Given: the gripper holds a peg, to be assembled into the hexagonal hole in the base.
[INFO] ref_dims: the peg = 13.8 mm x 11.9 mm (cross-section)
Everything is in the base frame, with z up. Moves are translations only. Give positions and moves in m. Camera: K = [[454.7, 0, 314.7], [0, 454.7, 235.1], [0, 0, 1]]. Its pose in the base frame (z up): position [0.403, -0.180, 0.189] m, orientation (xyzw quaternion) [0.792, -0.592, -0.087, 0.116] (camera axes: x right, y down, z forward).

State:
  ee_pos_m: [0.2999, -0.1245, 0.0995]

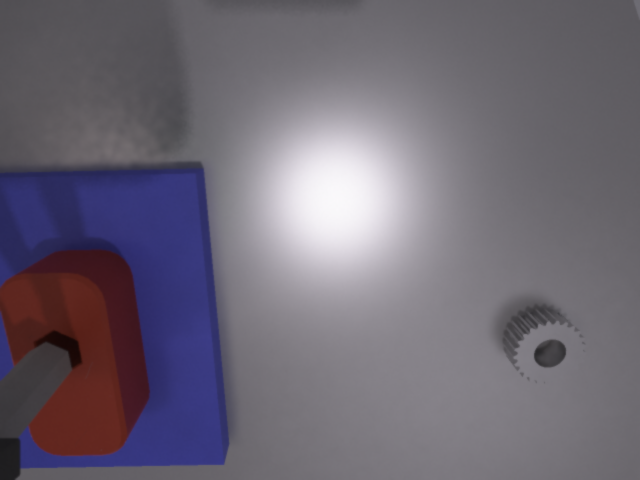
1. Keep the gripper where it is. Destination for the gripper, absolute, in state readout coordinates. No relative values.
[0.2999, -0.1245, 0.0995]
